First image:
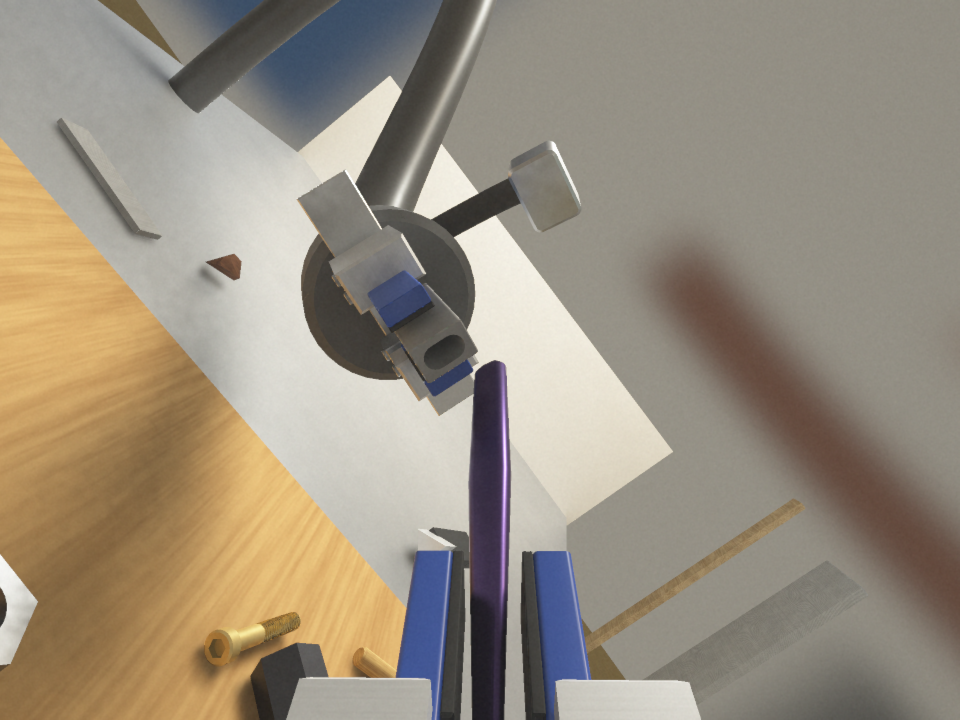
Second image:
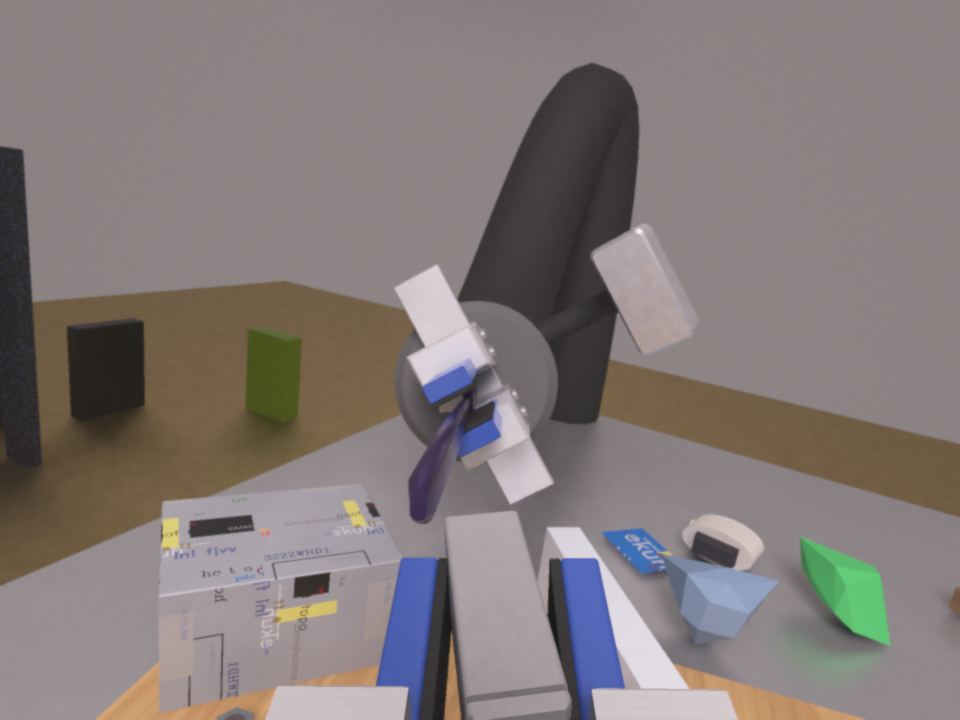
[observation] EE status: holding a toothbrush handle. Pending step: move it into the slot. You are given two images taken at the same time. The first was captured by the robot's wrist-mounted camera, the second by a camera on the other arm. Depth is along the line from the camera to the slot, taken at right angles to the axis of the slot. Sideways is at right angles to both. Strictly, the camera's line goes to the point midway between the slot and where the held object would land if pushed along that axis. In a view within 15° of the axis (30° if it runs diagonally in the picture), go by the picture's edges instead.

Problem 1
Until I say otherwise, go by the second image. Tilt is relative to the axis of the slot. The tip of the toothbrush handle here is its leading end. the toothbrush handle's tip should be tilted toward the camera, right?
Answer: no
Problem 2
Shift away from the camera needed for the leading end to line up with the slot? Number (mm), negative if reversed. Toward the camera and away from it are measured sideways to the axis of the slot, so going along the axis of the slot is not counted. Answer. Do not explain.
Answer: +10.5
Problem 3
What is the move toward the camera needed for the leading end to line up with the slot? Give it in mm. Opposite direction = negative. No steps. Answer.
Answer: -10.5
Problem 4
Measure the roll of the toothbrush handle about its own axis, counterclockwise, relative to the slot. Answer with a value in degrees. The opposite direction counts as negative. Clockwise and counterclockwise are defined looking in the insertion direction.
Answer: 0
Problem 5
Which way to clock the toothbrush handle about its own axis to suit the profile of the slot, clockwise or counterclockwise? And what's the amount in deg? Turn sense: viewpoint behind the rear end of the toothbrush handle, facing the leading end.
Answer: 0°
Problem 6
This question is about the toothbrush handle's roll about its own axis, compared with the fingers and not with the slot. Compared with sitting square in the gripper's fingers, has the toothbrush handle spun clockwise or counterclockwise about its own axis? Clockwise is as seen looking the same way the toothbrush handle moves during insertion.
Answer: Counterclockwise
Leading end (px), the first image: (490,366)
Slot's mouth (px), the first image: (444,352)
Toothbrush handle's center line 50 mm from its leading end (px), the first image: (489,456)
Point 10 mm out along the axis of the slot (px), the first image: (454,365)
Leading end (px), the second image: (417,504)
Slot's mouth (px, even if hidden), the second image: (481,553)
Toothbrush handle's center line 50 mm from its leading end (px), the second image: (447,443)
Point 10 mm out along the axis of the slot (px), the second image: (475,519)
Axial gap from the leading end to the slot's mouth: 3.4 mm
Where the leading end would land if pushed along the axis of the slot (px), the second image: (418,516)
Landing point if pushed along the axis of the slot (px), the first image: (486,362)
